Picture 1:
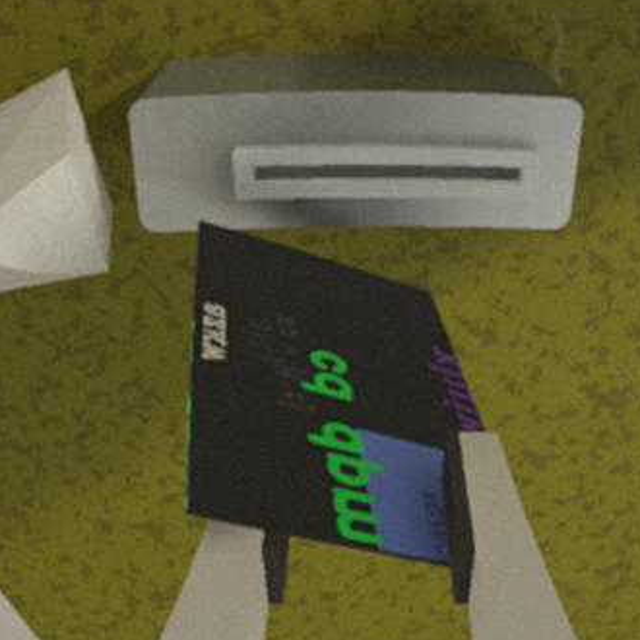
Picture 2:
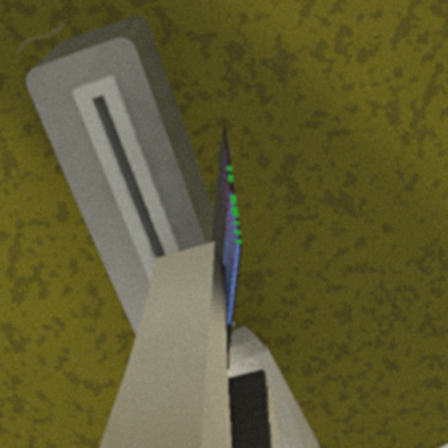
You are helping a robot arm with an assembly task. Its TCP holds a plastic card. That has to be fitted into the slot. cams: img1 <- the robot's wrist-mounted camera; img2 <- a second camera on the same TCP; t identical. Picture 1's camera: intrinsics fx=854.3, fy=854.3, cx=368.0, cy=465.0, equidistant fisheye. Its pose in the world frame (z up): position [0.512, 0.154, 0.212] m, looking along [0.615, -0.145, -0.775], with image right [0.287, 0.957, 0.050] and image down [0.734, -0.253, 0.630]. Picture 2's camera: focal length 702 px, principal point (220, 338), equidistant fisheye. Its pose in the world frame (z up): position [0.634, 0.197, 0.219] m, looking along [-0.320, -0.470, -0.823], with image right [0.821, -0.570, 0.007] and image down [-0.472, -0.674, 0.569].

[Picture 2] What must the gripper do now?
Swing the plastic card's rear end 6 degrees away from the camera, pivoting on its leading end. Roll it 23 degrees counterclockwise, as seen from its rear end. Shift the plastic card 22.9 mm left and 5.4 mm toward the camera. Then guide it straight in.

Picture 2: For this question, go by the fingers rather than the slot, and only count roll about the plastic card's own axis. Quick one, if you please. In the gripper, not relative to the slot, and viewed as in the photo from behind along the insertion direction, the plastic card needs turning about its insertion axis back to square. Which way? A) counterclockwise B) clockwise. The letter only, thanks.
A

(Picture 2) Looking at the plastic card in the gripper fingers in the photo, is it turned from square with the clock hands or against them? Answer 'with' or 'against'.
with
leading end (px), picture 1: (318, 257)
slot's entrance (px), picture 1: (388, 172)
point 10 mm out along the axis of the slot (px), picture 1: (392, 189)
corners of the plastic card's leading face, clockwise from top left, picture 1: (206, 221), (425, 289), (423, 293), (204, 224)
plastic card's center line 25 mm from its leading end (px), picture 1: (330, 317)
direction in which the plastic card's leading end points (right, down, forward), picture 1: [-0.14, -0.66, 0.74]
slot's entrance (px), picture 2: (134, 191)
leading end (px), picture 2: (214, 223)
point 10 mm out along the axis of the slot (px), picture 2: (130, 206)
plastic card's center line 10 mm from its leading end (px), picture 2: (215, 236)
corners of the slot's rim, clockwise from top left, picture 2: (91, 99), (102, 96), (172, 274), (163, 277)
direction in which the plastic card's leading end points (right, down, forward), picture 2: [-0.02, -0.48, 0.88]
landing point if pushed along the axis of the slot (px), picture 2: (214, 219)
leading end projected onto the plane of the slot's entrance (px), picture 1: (318, 251)
